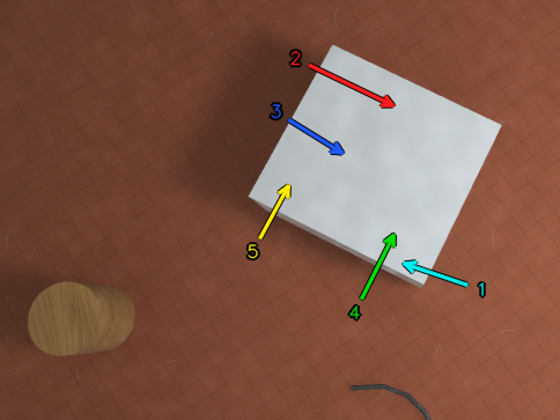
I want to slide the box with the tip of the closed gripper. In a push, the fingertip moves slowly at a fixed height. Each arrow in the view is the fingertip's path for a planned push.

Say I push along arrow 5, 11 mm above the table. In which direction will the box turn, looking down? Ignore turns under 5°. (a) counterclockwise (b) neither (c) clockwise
c
